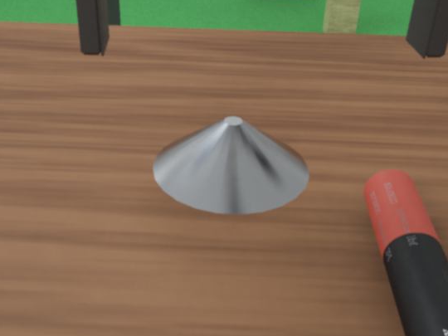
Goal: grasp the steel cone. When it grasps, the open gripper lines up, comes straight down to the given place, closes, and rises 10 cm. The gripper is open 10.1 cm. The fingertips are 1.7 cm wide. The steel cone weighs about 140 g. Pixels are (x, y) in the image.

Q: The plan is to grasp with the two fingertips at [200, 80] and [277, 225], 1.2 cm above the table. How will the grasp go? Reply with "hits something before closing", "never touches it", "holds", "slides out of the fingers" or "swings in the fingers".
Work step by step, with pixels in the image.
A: Way in: clear.
The fingers overlap it by 0.7 cm from their tips.
They meet a corner or a slope.
That's too steep for friction to hold.
Answer: slides out of the fingers
